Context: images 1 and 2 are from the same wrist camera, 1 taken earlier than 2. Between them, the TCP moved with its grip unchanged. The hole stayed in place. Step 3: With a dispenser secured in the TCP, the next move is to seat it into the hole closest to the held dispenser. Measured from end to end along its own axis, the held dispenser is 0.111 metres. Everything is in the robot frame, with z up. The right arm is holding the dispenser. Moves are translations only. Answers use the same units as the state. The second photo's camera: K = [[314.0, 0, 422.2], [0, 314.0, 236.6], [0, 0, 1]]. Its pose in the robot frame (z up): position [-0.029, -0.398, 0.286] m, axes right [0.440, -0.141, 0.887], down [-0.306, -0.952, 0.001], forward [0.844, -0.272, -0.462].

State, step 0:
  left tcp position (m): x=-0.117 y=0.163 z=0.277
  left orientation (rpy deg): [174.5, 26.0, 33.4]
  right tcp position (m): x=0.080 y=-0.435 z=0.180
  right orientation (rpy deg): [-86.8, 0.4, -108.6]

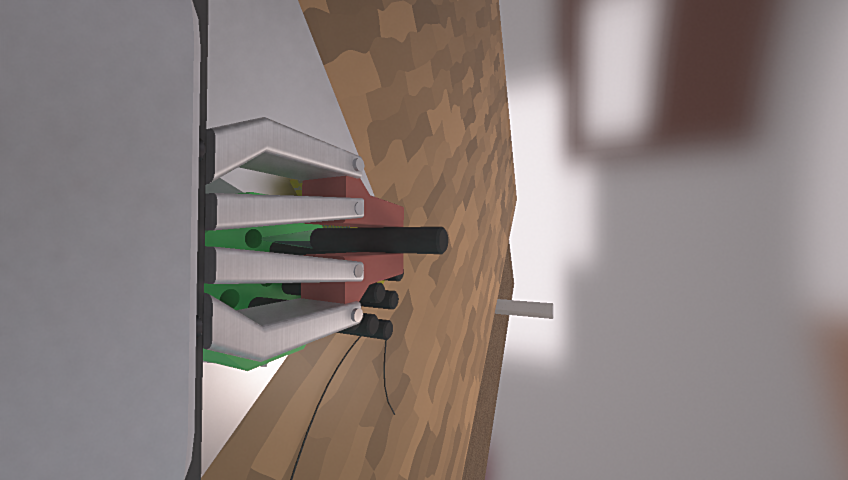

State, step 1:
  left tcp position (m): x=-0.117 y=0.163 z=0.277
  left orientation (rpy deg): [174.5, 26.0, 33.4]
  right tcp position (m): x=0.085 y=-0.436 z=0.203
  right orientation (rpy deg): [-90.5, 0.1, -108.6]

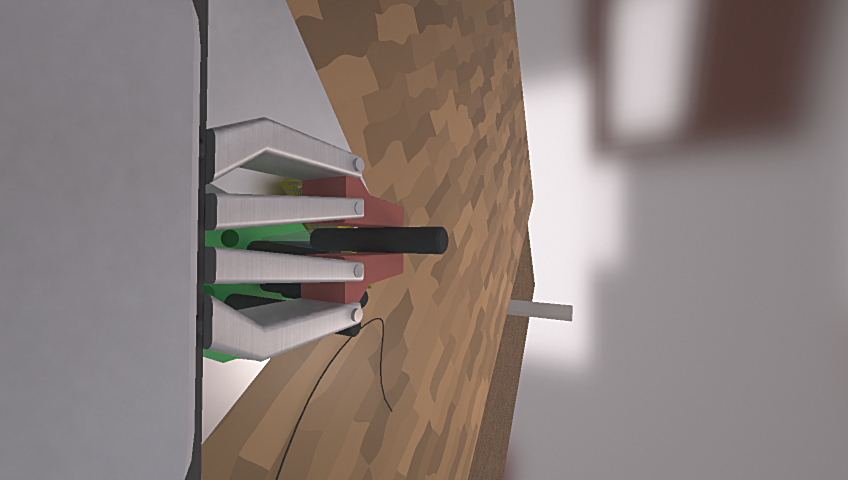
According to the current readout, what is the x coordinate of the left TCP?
-0.117 m

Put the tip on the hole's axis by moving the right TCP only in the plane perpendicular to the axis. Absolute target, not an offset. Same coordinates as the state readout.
x=0.085 y=-0.436 z=0.203

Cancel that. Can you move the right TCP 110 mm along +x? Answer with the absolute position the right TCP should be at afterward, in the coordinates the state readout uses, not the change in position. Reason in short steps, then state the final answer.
Now at x=0.085 y=-0.436 z=0.203
Move by x=0.110 y=0.000 z=0.000
x: 0.085 + 0.110 = 0.195
y: -0.436 + 0.000 = -0.436
z: 0.203 + 0.000 = 0.203
=> x=0.195 y=-0.436 z=0.203
